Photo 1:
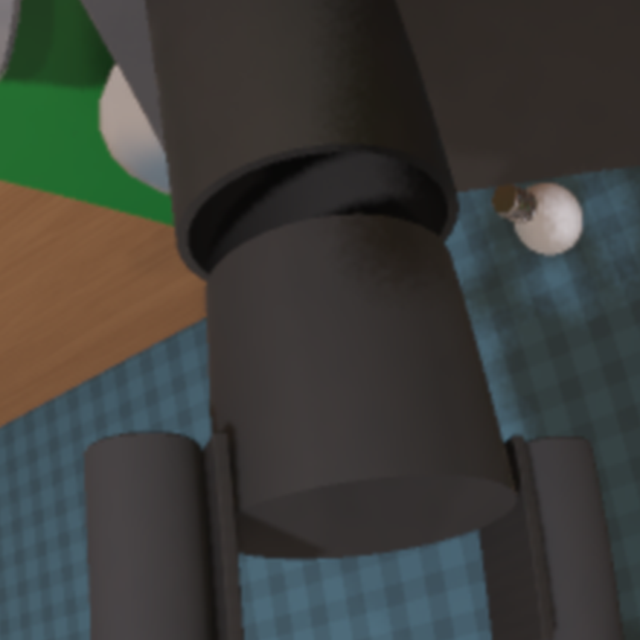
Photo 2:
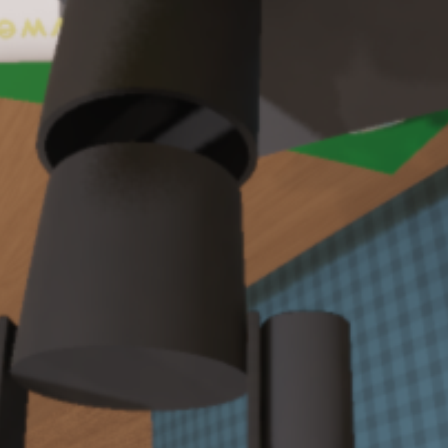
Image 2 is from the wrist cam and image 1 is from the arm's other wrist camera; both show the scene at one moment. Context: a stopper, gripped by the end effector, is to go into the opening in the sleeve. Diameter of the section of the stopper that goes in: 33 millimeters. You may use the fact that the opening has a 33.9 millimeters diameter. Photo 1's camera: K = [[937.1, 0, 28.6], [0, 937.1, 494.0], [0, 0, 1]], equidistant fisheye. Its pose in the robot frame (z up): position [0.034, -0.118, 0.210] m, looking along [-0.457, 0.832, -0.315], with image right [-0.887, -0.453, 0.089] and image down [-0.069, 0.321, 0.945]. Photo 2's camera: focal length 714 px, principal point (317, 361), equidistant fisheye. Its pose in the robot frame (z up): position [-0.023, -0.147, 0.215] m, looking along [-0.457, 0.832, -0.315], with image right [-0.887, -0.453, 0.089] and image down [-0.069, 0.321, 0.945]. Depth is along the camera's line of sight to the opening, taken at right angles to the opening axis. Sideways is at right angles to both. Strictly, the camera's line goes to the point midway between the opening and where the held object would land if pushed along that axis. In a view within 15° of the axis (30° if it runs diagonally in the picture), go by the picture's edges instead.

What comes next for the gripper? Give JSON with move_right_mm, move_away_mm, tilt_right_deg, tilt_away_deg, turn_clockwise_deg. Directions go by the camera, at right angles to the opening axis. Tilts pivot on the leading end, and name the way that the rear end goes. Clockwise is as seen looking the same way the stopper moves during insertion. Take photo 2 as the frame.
{"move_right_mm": -0.3, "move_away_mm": -0.2, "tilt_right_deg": 0, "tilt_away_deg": 0, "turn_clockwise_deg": 0}
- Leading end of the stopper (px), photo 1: (329, 284)
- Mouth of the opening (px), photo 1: (319, 231)
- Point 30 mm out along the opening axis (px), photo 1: (355, 456)
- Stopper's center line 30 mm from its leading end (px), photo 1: (364, 520)
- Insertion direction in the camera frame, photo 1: [-0.02, -0.96, 0.29]
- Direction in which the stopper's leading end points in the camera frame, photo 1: [-0.02, -0.96, 0.29]
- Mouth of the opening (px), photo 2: (146, 156)
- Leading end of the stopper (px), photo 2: (144, 197)
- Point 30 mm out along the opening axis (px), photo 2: (132, 331)
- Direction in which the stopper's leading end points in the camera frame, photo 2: [-0.02, -0.96, 0.29]
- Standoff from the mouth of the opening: 8 mm
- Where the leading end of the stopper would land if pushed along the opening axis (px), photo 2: (147, 157)
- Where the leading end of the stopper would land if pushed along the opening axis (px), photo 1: (320, 232)
